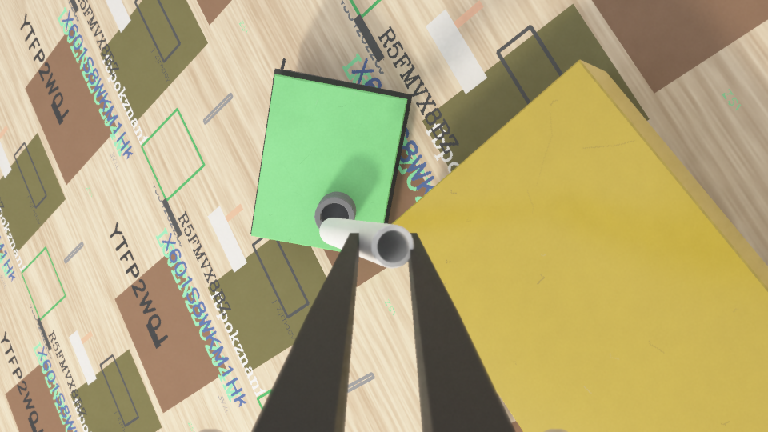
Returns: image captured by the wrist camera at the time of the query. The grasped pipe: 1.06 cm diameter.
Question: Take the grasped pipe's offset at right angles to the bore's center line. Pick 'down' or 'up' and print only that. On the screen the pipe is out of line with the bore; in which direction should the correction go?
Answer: up

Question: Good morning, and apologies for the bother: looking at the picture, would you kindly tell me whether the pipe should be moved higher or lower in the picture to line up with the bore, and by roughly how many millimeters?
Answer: Higher, by 1 mm

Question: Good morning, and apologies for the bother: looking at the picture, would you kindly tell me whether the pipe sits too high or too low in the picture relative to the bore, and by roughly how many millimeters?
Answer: Too low, by 1 mm

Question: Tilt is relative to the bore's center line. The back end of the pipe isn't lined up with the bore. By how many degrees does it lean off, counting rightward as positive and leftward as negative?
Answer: +13°

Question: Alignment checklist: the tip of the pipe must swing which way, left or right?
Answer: right

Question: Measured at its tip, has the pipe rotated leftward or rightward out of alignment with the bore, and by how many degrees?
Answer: Leftward, 13°

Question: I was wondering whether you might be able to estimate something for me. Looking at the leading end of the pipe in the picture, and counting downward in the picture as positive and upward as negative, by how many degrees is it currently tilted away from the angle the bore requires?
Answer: +11°

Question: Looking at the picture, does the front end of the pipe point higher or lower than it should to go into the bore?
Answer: lower

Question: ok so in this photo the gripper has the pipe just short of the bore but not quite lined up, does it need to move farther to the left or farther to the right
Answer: farther to the left

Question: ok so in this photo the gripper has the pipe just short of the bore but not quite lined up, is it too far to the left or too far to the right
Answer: too far to the right

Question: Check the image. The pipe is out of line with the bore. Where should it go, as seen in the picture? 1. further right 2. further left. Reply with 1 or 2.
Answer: 2
